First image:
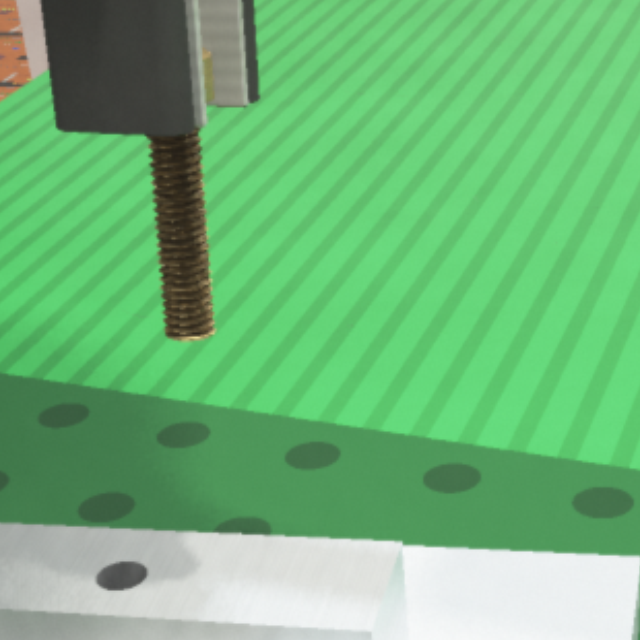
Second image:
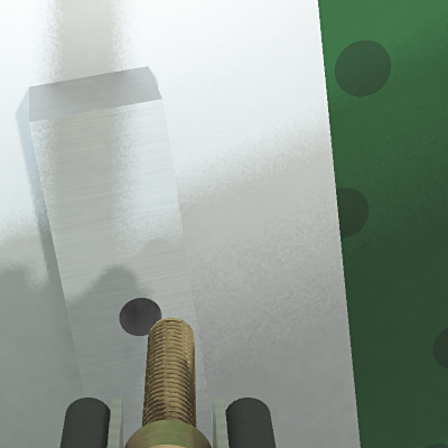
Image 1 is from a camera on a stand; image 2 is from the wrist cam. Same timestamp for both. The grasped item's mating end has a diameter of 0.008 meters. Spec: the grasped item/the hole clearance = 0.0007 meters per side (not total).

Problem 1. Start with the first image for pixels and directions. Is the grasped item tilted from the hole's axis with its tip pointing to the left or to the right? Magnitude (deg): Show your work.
Tip at [190, 334]
20 mm back along its center line: [179, 200]
If it were straight, that would be at [170, 206]
The difference has a component of 10.4 px to the right
At about 6.84 px/mm, that's 10.4 / 6.84 = 1.5 mm
Its rear end leans asin(1.5 / 20) = 4° that way, so its tip points to the left
Final answer: 4 degrees left
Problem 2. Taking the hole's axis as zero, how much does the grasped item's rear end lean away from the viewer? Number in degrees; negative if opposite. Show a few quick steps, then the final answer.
If it were straight, the grasped item would be seen about 66° from end-on
It's seen about 73° from end-on
Its rear end leans 73 - 66 = 7° away from the viewer, so its tip points toward the viewer
Final answer: 7
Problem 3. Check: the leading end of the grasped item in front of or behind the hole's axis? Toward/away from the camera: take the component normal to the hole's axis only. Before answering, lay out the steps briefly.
The first image: tip at [190, 334], hole at [121, 575]
The second image: tip at [171, 337], hole at [140, 317]
Let g be the gap along the axis, d the offset away from the first image's camera, and s the offset to the right in the first image
s ≈ 18.1 mm
In the first image it looks 34.3 mm out along the axis: 0.84 g + 0.53 d - 0.02 s = 34.3
In the second image it looks 4.3 mm across the axis (right is positive): -0.93 d - 0.36 s = 4.3
Solving: g = 48.6 mm, d = -11.6 mm
Final answer: In front
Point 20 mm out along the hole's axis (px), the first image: [101, 477]
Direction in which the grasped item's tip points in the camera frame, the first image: [0.03, 0.86, 0.50]
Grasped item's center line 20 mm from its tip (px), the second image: [169, 402]
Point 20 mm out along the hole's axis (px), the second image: [150, 364]
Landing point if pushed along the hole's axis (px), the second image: [142, 225]
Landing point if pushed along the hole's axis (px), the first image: [230, 594]
